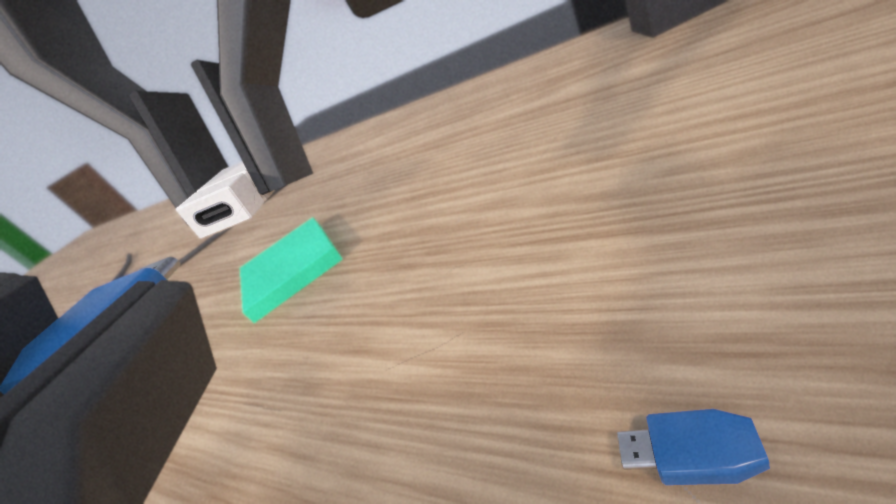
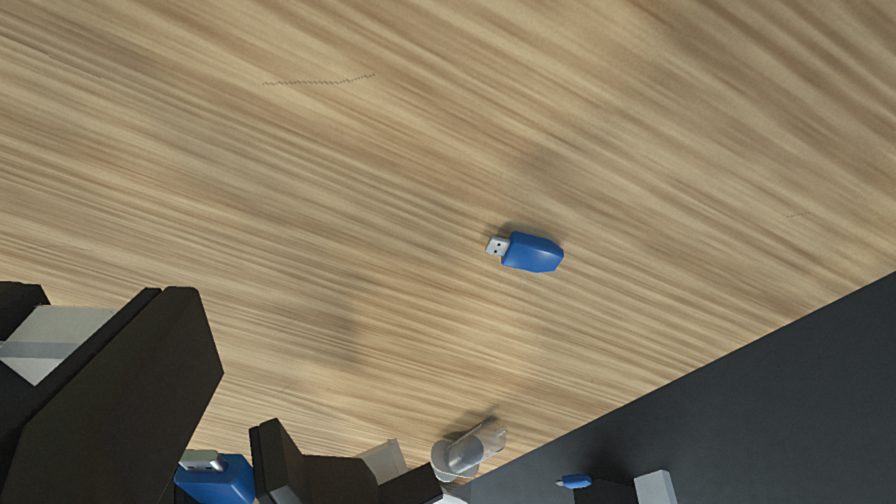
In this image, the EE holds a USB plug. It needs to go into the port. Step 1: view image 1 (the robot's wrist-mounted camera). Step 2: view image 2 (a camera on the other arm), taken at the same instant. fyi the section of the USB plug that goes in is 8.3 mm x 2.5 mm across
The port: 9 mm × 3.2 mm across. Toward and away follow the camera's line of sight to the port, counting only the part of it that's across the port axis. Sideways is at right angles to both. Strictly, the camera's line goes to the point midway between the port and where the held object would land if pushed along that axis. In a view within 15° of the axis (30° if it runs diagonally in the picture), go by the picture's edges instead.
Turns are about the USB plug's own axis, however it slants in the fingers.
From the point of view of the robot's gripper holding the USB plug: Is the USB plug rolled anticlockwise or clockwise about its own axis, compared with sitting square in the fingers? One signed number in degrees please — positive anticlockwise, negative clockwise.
+25
